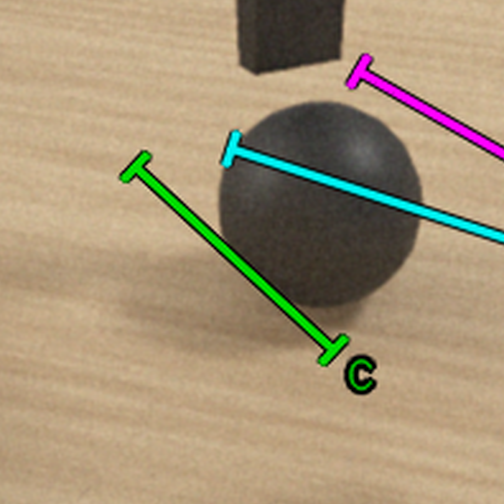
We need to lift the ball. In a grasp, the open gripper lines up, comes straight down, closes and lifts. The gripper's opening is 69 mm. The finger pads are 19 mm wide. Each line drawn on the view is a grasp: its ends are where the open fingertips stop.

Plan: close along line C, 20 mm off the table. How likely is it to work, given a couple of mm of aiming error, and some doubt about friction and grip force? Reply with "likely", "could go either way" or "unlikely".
unlikely
